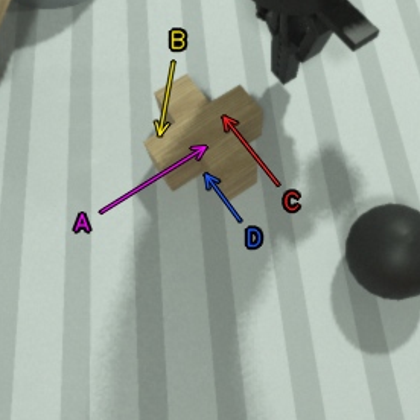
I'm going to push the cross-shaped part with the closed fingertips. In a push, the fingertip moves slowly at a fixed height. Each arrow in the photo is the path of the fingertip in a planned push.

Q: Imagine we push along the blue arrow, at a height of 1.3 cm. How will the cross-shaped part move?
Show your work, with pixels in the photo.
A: The push goes from (240, 220) to (206, 175).
In the photo, it goes mostly up.
The center of mass is at (206, 138).
The push's line passes left of the center of mass.
Pushing up, left of the center of mass, turns it clockwise.
Answer: It slides, and turns clockwise by about 10° (seen from above).
